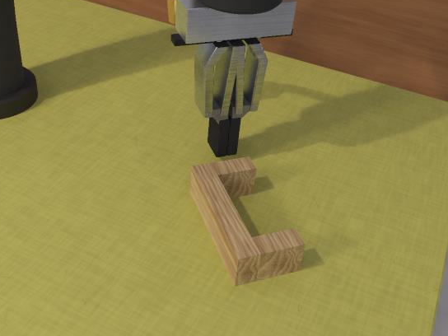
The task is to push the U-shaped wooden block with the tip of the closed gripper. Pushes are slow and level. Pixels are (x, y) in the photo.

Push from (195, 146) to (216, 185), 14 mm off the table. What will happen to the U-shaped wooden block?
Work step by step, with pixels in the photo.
In the photo, it goes mostly down.
The center of mass is at (234, 217).
The push's line passes through the center of mass.
Pushing down, through the center of mass, slides it with almost no turn.
Answer: It slides along with almost no turn.
